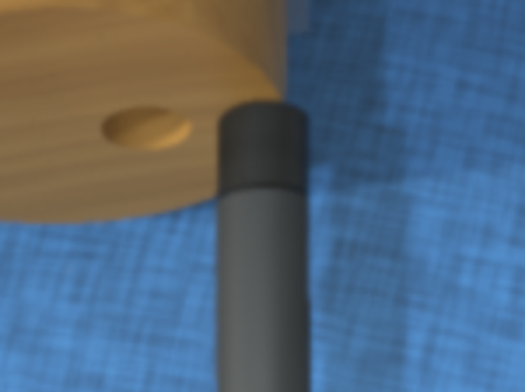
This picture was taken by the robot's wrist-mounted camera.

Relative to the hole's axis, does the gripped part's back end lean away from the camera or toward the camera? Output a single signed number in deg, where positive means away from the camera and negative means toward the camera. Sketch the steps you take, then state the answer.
If it were straight, the gripped part would be seen about 60° from end-on
It's seen about 66° from end-on
Its back end leans 66 - 60 = 6° away from the camera, so its leading end points toward the camera
=> 6

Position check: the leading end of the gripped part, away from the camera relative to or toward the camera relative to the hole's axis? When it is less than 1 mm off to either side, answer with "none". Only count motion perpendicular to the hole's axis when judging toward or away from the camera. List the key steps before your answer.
Leading end at (263, 115), hole at (145, 128)
Gap along the axis ≈ 2.8 mm
Pushed straight in, it lands at (264, 100)
Its miss has a component of 27.9 px toward the camera
Scale that way ≈ 3.13 px/mm
Offset = 27.9 / 3.13 = 8.9 mm
=> Toward
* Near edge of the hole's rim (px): (143, 106)
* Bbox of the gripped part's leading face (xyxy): [224, 99, 303, 129]
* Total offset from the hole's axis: 20.2 mm
